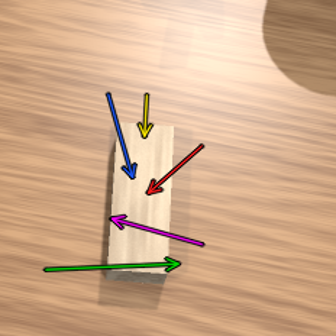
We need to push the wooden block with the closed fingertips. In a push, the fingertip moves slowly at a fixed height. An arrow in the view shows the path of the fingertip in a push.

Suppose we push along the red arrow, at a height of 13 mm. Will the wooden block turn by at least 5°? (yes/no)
yes
